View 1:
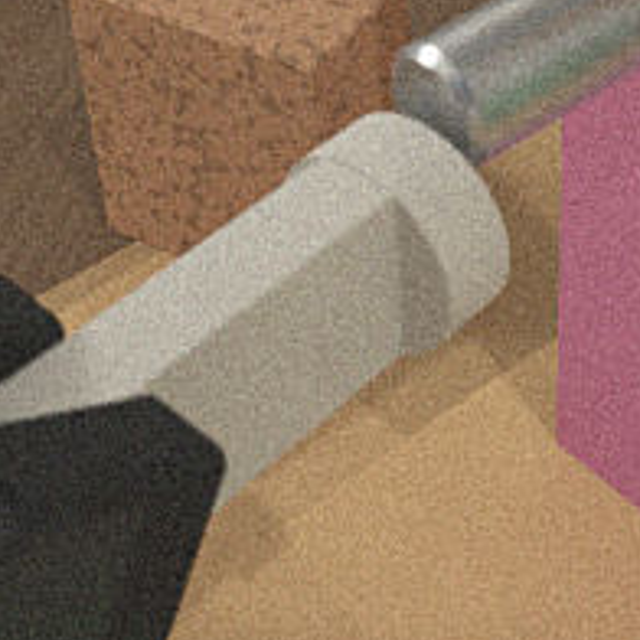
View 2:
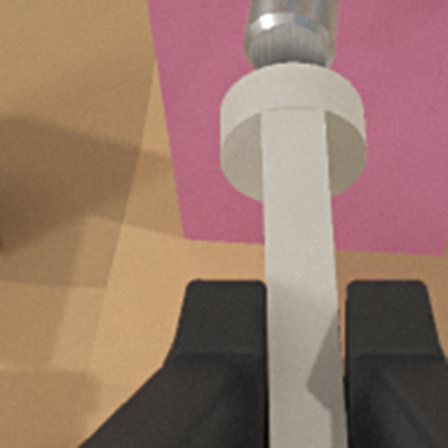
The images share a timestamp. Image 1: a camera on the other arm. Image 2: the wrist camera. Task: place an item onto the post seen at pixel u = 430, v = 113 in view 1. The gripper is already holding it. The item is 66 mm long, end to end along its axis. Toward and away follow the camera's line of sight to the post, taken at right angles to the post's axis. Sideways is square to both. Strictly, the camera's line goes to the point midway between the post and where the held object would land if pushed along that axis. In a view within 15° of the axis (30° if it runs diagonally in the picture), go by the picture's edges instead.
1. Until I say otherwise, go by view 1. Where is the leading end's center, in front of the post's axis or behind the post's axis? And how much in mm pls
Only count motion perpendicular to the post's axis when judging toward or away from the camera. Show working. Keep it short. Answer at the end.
View 1: leading end at [425, 209], post at [430, 113]
View 2: leading end at [291, 115], post at [288, 54]
Let g be the gap along the axis, d the offset away from view 1's camera, and s the offset downward in view 1
s ≈ 7.1 mm
In view 1 it looks 4.7 mm out along the axis: 0.86 g + 0.51 d - 0.01 s = 4.7
In view 2 it looks 1.6 mm across the axis (right is positive): -0.59 d + 0.81 s = 1.6
Solving: g = 1.4 mm, d = 7.0 mm
=> Behind, 7.0 mm

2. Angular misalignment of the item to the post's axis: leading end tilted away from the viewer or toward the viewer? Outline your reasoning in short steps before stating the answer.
If it were straight, the item would be seen about 61° from end-on
It's seen about 57° from end-on
Its back end leans 61 - 57 = 4° toward the viewer, so its leading end points away from the viewer
=> Away

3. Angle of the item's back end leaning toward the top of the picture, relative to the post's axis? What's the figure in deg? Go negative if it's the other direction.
-5
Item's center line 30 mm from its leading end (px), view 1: [177, 401]
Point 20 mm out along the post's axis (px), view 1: [247, 218]
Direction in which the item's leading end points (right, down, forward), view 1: [0.63, -0.44, 0.64]
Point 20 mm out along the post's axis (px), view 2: [273, 167]
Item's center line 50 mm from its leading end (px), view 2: [306, 429]
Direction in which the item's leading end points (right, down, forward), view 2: [-0.04, -0.84, 0.55]
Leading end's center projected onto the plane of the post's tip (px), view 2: [292, 107]
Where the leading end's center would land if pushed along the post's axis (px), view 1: [436, 202]
